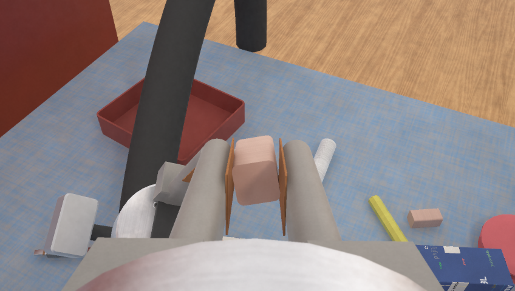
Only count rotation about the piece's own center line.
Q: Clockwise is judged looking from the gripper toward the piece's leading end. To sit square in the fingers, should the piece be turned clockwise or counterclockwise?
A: Clockwise

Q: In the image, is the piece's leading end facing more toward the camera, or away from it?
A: Away

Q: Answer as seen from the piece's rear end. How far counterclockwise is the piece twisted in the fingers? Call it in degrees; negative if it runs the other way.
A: 10.4

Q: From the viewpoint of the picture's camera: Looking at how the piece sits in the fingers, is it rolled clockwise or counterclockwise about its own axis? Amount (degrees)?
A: Counterclockwise, 10.4°
